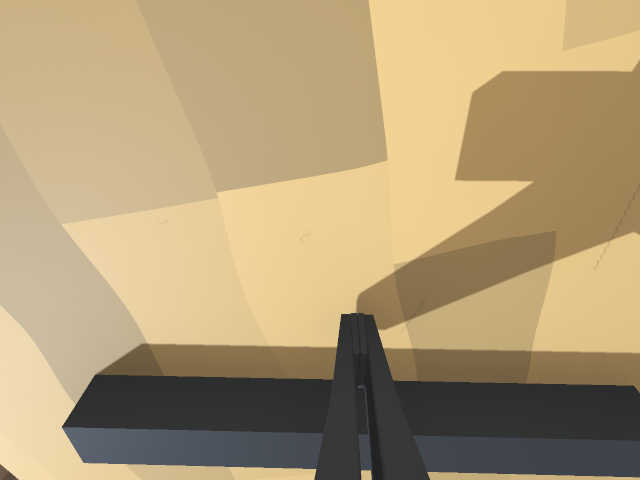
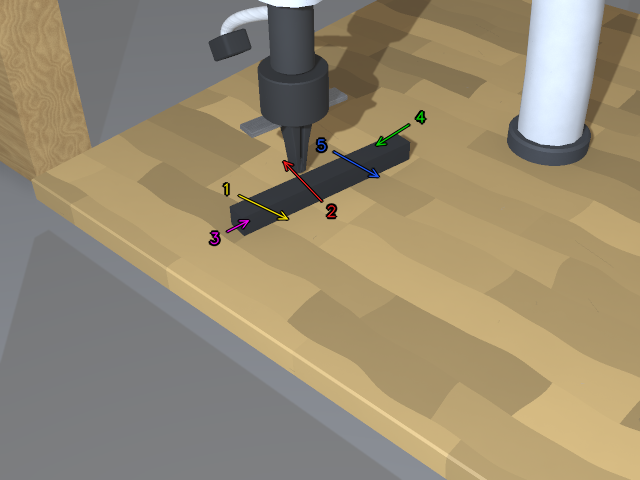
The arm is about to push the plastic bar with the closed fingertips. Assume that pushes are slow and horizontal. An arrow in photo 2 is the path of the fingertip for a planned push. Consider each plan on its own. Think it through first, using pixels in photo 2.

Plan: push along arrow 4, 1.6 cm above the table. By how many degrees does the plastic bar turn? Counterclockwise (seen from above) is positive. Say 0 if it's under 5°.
Center of mass: [324, 181]
Path: [408, 124] to [376, 144]
The line of the push goes through the center of mass.
That leaves almost no lever to turn it.
Answer: 0

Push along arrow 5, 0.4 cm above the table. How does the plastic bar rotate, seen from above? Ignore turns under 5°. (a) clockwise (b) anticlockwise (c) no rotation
Center of mass: [324, 181]
Path: [333, 151] to [378, 176]
Looking along the push, its line passes 5.4 cm left of the center of mass.
Pushing on the left turns it clockwise.
Answer: a

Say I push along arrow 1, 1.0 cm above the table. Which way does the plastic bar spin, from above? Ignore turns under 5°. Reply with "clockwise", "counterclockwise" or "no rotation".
Center of mass: [324, 181]
Path: [239, 195] to [287, 218]
Looking along the push, its line passes 7.1 cm right of the center of mass.
Pushing on the right turns it counterclockwise.
Answer: counterclockwise
